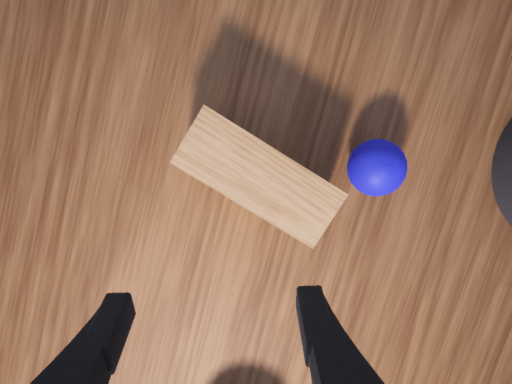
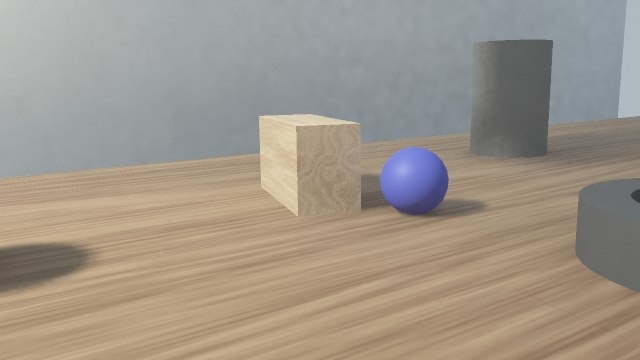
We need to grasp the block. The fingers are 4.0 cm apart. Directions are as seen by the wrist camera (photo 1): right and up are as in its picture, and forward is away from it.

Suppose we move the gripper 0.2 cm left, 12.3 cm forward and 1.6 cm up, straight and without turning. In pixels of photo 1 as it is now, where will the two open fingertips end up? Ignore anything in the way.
(202, 211) and (269, 208)

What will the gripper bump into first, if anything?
The block

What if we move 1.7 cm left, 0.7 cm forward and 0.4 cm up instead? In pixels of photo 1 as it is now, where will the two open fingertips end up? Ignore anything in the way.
(80, 280) and (229, 275)

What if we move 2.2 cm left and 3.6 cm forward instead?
(107, 270) and (221, 266)

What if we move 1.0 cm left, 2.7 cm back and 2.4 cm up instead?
(16, 212) and (252, 204)

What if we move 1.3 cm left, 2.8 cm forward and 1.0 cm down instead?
(123, 306) and (245, 301)

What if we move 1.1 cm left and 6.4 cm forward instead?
(159, 255) and (252, 252)

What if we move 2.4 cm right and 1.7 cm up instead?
(231, 234) and (392, 229)

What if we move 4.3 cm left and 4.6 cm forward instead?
(62, 264) and (168, 260)

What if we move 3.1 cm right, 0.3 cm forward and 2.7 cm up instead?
(261, 192) and (416, 187)
